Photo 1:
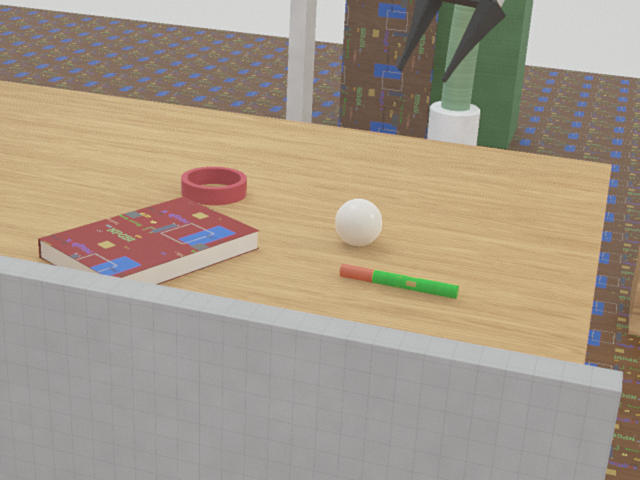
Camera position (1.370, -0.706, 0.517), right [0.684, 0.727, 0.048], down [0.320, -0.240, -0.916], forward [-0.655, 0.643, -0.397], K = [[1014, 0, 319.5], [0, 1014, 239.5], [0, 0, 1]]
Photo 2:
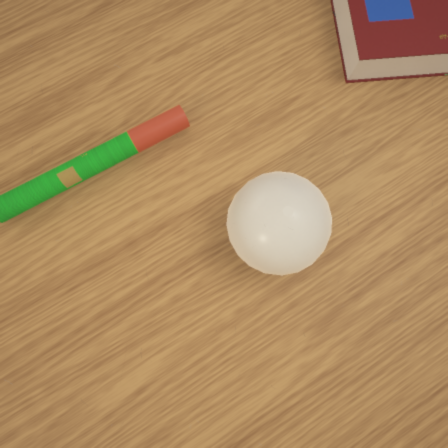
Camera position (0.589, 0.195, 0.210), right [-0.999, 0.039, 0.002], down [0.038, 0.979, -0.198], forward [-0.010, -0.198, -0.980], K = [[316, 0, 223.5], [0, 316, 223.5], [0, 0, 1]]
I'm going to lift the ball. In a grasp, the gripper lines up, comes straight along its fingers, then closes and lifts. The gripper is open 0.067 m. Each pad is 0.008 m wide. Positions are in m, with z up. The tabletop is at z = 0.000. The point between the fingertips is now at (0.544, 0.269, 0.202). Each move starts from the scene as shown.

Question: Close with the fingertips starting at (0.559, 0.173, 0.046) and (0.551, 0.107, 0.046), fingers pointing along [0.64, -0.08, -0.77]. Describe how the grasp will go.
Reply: A finger hits the ball on the way in.

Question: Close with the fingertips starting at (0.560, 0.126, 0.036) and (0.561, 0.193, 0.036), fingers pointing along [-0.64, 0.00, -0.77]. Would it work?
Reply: Yes.

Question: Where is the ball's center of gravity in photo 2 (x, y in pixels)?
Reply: (277, 223)

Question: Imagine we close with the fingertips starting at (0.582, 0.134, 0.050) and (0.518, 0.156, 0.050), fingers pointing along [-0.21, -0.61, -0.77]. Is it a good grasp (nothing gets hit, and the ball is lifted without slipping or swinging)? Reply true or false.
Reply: false

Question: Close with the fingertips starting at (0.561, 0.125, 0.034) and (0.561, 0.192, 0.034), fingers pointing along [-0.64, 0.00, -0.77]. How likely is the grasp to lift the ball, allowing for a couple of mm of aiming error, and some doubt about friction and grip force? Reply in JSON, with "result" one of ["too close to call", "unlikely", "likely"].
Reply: {"result": "likely"}

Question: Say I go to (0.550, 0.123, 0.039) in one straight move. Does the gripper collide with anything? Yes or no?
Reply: No

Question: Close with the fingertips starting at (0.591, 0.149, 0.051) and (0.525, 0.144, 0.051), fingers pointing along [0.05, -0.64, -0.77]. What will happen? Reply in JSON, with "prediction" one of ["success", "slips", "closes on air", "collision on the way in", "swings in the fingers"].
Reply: {"prediction": "slips"}

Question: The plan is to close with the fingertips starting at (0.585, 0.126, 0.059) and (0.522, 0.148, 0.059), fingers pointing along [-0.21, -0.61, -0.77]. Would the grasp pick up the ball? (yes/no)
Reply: no

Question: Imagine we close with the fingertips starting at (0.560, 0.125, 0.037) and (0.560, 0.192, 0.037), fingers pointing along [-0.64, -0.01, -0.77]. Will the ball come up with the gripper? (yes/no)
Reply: yes
